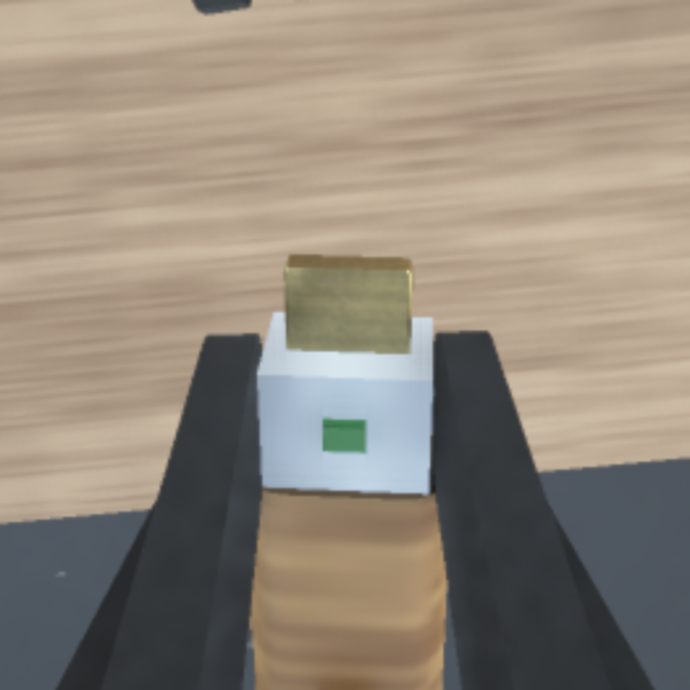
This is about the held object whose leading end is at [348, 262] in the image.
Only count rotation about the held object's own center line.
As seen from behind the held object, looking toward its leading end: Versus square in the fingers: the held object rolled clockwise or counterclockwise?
counterclockwise

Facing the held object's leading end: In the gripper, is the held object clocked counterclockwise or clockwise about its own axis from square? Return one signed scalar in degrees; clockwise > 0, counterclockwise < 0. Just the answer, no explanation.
4.9
